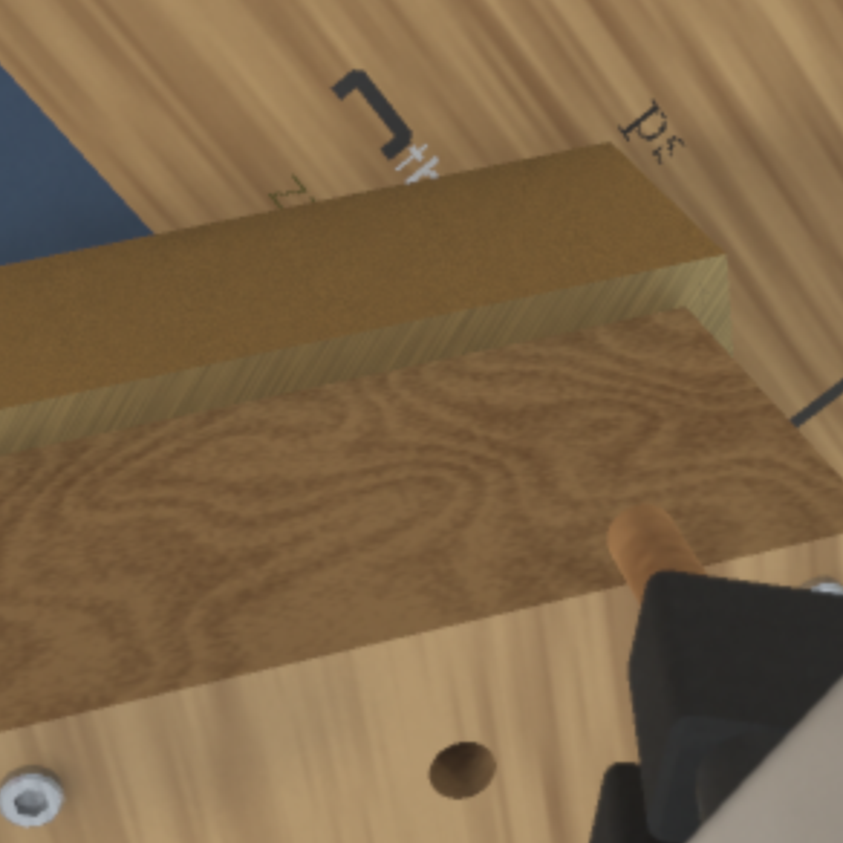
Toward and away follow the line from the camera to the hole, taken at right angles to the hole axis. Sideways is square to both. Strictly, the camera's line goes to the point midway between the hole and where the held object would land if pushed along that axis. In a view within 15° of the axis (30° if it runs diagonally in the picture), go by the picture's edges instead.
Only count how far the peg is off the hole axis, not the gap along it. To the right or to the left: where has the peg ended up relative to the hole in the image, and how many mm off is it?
To the right, 18.5 mm
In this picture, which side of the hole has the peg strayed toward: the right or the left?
It has strayed toward the right.
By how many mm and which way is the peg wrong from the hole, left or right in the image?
18.5 mm right
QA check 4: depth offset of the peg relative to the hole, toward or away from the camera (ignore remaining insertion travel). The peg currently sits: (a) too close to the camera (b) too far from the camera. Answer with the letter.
a
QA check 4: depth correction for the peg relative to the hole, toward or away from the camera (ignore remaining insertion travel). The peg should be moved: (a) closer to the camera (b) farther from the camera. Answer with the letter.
b
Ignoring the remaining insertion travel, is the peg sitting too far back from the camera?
No.
